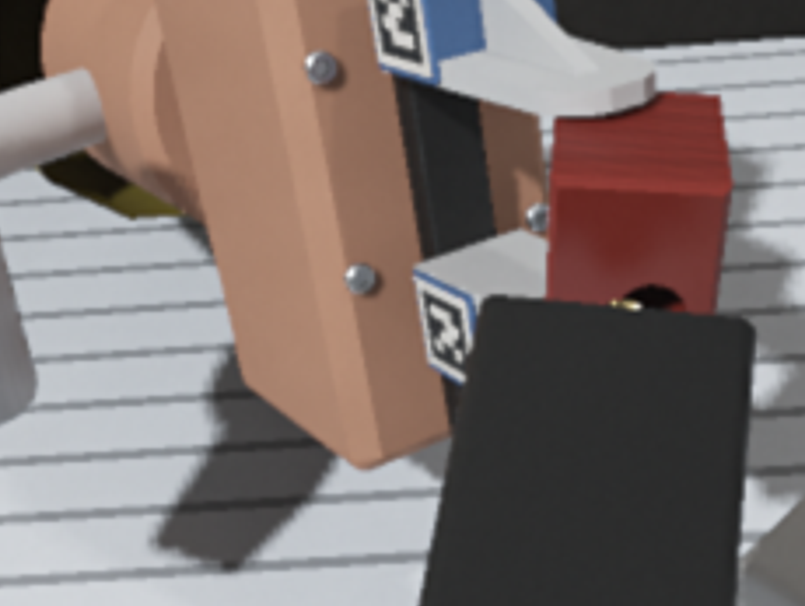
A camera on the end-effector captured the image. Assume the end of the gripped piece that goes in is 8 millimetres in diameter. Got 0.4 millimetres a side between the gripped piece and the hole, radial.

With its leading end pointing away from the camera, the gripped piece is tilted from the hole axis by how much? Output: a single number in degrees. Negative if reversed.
6
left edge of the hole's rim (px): [617, 313]
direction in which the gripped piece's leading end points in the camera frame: [0.07, -0.52, 0.85]
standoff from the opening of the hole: 8.1 mm
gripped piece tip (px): [622, 327]
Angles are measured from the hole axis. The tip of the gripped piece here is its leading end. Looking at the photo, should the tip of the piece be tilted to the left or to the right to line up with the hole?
To the left.
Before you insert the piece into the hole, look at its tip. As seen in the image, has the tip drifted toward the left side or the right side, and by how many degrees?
The right side, 4 degrees
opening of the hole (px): [651, 312]
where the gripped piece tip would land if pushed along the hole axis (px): [621, 288]
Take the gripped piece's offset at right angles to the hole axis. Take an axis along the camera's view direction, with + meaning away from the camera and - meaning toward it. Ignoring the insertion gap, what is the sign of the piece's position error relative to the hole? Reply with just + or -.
-
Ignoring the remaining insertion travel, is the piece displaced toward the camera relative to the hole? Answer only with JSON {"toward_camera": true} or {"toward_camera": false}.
{"toward_camera": true}
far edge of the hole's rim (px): [652, 340]
